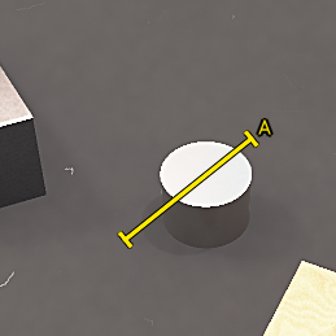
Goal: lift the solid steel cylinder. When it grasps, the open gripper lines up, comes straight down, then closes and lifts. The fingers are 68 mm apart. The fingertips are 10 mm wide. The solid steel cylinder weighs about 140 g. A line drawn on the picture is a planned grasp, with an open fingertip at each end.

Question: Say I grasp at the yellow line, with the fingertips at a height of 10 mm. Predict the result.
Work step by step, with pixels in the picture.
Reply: Open fingertips: (125, 239) and (251, 138)
Way in: clear.
The fingers overlap it by 12 mm from their tips.
Width at the pads: 31 mm
Once gripped, the pads press on it about 10° from head-on.
Weight: about 140 g
Center of mass: (205, 194), 7 mm horizontally from the middle of where it's gripped
The pads can hold that.
Answer: It's held firmly, and lifts cleanly.
